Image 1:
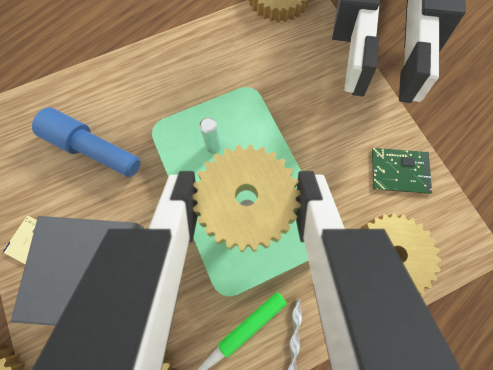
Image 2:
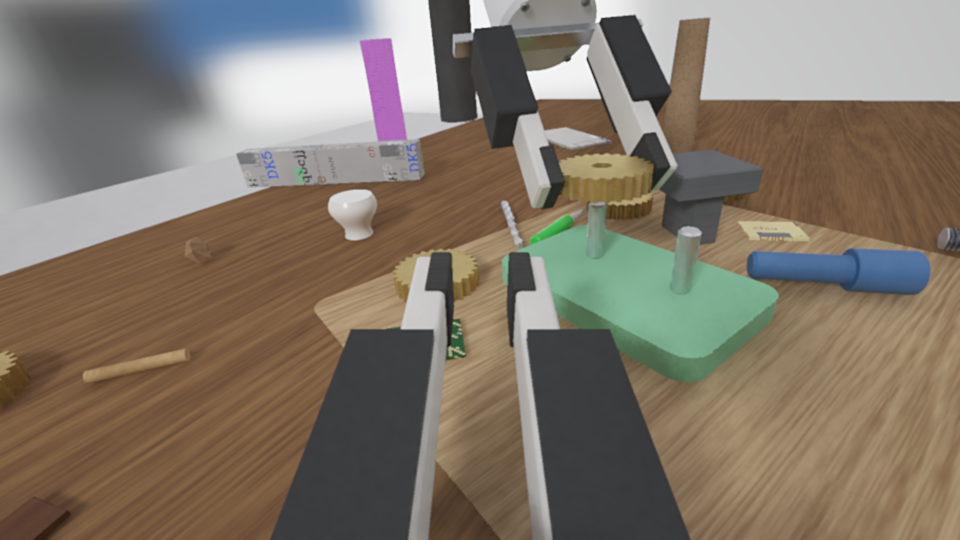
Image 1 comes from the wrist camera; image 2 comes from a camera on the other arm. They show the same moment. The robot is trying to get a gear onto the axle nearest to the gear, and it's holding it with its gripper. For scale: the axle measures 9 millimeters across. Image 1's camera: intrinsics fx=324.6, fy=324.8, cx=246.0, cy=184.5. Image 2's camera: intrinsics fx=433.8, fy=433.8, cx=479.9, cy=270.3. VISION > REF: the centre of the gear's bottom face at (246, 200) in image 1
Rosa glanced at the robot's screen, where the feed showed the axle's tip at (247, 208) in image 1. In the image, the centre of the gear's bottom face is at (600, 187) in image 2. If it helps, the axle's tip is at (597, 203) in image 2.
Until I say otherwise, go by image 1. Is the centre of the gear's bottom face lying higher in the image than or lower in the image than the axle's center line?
higher
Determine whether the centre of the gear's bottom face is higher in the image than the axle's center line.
yes
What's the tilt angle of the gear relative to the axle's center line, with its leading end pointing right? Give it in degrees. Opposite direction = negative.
0
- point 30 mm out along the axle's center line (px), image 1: (247, 191)
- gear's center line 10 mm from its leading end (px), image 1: (246, 195)
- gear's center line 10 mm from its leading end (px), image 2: (601, 167)
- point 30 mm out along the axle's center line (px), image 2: (601, 142)
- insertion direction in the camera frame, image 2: [0.08, 0.88, 0.48]
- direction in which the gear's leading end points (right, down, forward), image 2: [0.08, 0.88, 0.47]
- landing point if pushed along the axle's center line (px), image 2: (599, 203)
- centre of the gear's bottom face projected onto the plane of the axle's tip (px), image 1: (246, 205)
